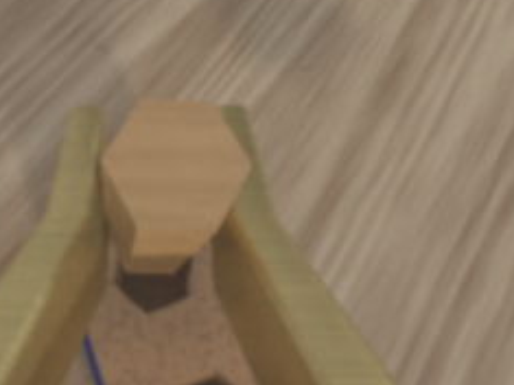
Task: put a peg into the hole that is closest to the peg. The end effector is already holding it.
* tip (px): (149, 232)
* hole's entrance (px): (153, 268)
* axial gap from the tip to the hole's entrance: 24.1 mm
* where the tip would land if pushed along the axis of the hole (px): (148, 274)
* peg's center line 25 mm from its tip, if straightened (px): (151, 169)
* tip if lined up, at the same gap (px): (155, 225)
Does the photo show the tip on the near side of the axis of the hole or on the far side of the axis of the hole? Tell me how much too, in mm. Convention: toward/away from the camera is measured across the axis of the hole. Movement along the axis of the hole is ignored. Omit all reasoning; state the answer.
near side, 1.3 mm
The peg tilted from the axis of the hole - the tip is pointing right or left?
left
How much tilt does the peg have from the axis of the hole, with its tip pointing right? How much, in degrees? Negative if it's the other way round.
-3
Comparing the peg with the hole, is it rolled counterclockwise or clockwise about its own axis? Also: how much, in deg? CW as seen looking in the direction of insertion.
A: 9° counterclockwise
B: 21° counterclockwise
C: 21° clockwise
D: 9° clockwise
C
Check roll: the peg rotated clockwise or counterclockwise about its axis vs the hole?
clockwise
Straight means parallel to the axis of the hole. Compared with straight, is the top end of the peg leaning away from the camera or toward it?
Toward
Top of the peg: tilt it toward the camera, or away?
Away
